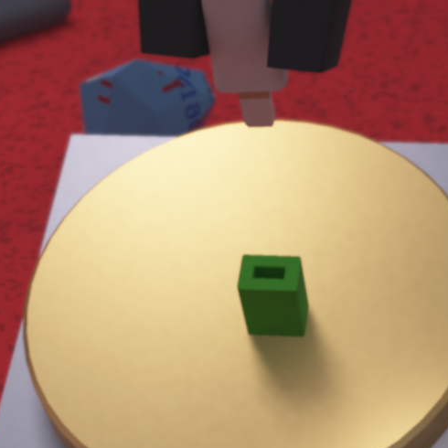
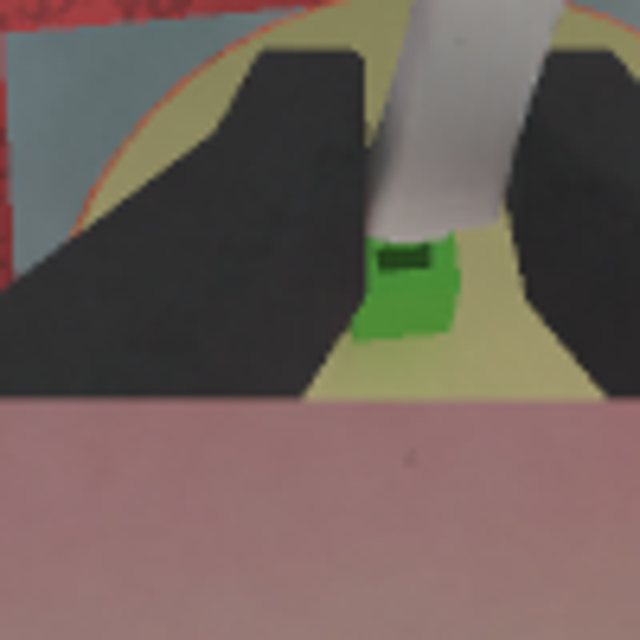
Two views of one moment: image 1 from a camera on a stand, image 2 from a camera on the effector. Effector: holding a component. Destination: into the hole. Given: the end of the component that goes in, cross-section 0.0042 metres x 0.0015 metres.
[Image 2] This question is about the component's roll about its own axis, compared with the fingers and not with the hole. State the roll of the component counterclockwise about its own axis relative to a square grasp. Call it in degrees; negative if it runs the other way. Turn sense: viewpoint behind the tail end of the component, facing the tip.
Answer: 9
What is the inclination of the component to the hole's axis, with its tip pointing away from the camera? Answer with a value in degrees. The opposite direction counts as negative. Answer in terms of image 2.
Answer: 3
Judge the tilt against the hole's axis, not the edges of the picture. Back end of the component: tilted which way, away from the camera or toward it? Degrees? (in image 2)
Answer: Toward the camera, 3°
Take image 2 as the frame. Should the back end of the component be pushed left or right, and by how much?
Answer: Left, 3°
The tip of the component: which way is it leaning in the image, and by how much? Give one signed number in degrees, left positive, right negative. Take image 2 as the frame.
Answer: 3°
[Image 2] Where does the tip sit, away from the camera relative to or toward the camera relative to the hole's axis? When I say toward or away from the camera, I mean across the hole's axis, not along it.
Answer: Toward
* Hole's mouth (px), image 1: (269, 272)
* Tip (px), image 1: (260, 124)
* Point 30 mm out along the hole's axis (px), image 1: (243, 143)
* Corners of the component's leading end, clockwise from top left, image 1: (249, 121), (272, 120), (272, 127), (248, 127)
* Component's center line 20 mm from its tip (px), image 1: (239, 15)
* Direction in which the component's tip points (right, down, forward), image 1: [0.09, 0.65, 0.76]
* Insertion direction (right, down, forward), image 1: [0.07, 0.60, 0.80]
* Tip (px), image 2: (417, 234)
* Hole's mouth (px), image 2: (403, 257)
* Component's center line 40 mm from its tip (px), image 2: (480, 26)
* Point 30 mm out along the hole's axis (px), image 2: (421, 118)
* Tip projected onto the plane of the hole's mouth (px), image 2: (402, 339)
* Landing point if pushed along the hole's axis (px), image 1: (281, 234)
